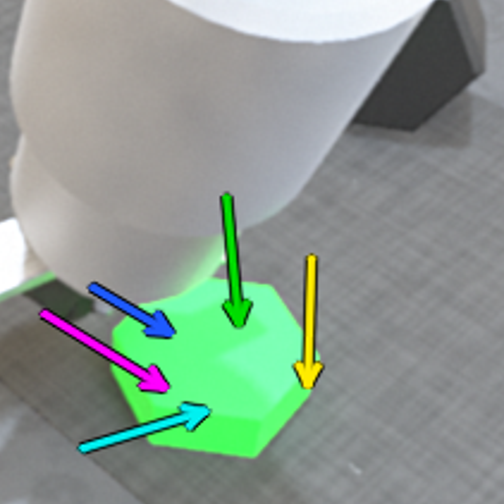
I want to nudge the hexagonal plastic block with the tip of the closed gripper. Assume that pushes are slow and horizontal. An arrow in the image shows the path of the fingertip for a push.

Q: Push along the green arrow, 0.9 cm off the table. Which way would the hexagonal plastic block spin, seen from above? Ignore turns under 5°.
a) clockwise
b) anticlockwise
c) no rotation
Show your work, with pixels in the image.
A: The push goes from (226, 197) to (238, 322).
In the image, it goes mostly down.
The center of mass is at (211, 362).
The push's line passes right of the center of mass.
Pushing down, right of the center of mass, turns it clockwise.
Answer: a
